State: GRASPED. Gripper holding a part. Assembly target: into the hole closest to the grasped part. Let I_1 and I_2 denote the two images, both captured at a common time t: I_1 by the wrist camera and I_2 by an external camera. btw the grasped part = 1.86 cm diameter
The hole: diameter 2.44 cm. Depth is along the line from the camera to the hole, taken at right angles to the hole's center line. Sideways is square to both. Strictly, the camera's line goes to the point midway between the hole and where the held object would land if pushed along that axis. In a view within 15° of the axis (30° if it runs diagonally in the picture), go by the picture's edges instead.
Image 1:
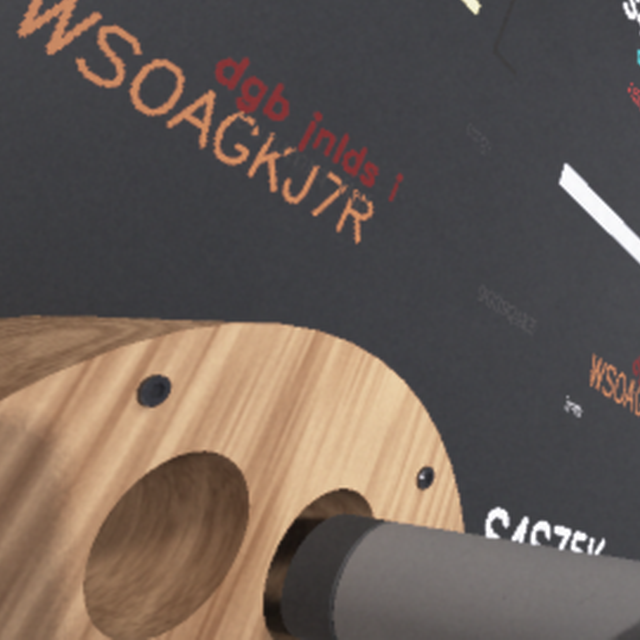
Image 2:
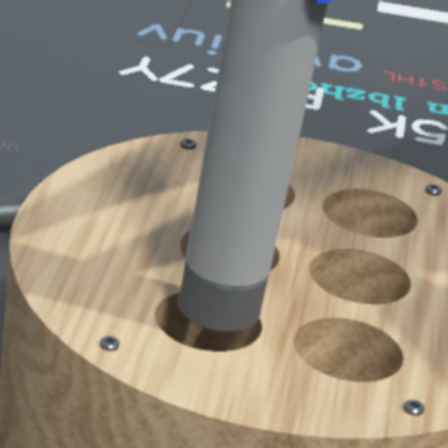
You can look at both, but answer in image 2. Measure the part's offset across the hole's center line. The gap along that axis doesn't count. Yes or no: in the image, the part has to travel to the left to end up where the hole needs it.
Yes
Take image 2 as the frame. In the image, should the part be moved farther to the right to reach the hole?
No
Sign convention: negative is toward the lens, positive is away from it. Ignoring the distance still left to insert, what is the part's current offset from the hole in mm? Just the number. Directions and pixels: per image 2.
1.0
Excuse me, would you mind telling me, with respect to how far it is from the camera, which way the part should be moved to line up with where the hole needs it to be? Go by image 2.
Nearer the camera
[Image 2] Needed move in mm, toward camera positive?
1.0 mm
